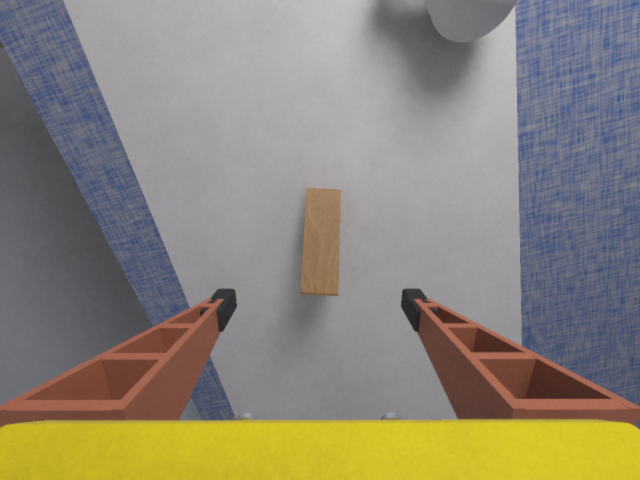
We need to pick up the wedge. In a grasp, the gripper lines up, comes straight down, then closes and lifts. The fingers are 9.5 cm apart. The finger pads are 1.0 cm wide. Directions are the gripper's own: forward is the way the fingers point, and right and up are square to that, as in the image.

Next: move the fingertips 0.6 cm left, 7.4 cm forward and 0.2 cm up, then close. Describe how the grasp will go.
It's held firmly, and lifts cleanly.

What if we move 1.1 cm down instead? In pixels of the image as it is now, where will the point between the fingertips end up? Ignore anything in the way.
(318, 315)

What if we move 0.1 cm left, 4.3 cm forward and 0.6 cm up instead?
(318, 261)

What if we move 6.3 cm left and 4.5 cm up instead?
(199, 222)

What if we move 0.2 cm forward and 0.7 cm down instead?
(318, 306)

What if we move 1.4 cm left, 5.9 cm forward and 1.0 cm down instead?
(301, 273)

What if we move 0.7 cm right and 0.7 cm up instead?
(330, 288)

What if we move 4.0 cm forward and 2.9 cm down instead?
(318, 307)

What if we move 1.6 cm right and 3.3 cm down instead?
(344, 346)
